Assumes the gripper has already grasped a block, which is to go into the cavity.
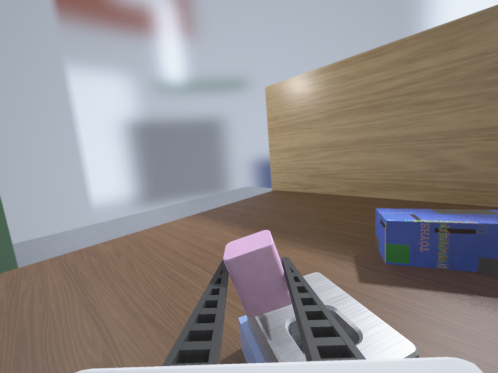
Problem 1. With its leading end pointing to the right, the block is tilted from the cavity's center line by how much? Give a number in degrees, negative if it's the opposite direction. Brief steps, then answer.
Leading end at [268, 298]
30 mm back along its center line: [252, 256]
If it were straight, that would be at [265, 252]
The difference has a component of 12.5 px to the left
At about 1.66 px/mm, that's 12.5 / 1.66 = 7.5 mm
Its back end leans asin(7.5 / 30) = 14° that way, so its leading end points to the right
Final answer: 14
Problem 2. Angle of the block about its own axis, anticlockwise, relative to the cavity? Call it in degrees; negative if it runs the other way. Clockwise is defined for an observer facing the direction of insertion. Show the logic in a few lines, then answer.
Across its leading end, its midline runs from [246, 305] to [290, 290]
Matched to the cavity, that would run from [248, 311] to [287, 286]
So it's rolled about 20° clockwise
Final answer: -20
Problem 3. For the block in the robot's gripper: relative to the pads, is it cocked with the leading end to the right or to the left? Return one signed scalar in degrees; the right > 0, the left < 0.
19
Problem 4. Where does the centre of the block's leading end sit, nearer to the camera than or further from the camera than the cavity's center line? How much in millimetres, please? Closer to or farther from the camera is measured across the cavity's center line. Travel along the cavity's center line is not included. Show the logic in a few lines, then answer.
Leading end at [268, 298], cavity at [322, 329]
Gap along the axis ≈ 11.4 mm
Pushed straight in, it lands at [269, 314]
Its miss has a component of 11.7 px further from the camera
Scale that way ≈ 1.35 px/mm
Offset = 11.7 / 1.35 = 8.7 mm
Final answer: 8.7 mm further
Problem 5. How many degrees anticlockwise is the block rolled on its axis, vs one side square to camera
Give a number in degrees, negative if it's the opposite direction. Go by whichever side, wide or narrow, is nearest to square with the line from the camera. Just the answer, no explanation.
-9
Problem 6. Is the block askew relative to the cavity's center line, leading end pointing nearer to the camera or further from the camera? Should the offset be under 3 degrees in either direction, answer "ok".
Further
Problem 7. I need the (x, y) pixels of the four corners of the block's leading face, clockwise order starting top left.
[246, 293], [287, 279], [294, 303], [247, 319]
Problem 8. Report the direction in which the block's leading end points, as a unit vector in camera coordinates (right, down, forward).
[0.34, 0.93, 0.16]
